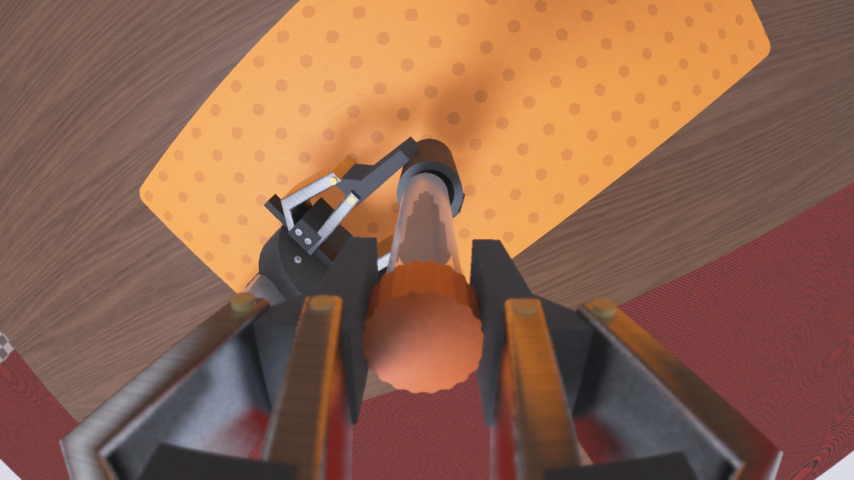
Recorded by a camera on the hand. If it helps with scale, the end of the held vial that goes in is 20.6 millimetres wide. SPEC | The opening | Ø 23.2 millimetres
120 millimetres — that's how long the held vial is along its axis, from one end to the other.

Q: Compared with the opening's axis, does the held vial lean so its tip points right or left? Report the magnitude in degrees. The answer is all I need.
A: 0.0°
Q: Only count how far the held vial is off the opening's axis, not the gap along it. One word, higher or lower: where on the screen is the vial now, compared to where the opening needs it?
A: higher
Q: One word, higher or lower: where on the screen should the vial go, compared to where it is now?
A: lower
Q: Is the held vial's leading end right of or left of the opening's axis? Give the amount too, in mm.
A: left, 2.1 mm
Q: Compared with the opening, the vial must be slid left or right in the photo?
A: Right
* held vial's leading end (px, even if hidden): [425, 194]
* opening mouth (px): [429, 193]
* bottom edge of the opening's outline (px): [429, 216]
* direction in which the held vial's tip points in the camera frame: [0.01, -0.37, 0.93]
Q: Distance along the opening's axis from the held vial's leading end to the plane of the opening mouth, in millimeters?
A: Can't tell exactly from nearly end-on: probably 0 to 21 mm. A side view would settle it.
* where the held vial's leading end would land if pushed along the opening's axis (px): [425, 191]
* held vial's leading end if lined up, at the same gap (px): [430, 196]
